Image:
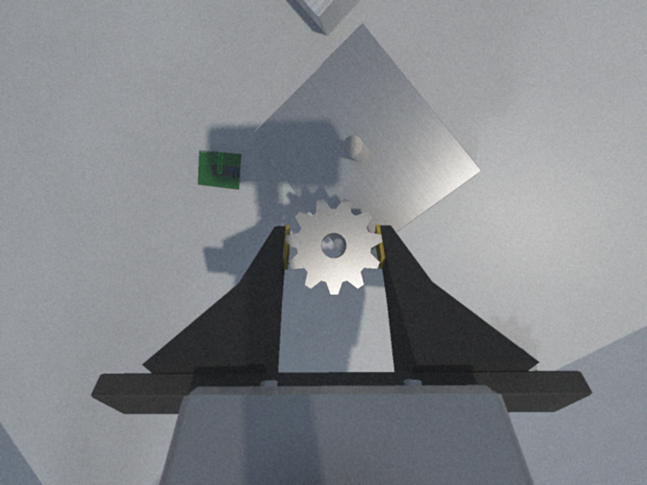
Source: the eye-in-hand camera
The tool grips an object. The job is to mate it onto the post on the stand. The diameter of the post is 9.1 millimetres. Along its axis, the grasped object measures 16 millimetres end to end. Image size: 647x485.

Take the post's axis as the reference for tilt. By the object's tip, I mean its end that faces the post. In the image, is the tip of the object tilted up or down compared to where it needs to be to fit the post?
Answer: down
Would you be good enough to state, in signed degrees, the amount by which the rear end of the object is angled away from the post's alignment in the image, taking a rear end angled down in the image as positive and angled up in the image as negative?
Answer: -11.4°
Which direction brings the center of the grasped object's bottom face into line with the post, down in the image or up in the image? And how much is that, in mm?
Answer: 43.7 mm up
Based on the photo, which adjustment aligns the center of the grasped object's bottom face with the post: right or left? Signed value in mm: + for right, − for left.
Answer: +4.4
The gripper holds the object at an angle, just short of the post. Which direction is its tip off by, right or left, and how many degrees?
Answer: Left, 14.6 degrees
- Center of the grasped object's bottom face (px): (332, 246)
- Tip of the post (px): (352, 145)
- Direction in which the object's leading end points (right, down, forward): [0.01, 0.05, 1.00]
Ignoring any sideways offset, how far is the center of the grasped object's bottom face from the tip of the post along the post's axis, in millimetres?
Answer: Unclear when looking along the axis: about 17 to 33 mm. A side view would settle it.
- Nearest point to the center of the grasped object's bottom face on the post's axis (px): (343, 137)
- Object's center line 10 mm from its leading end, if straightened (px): (326, 250)
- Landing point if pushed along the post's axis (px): (342, 239)
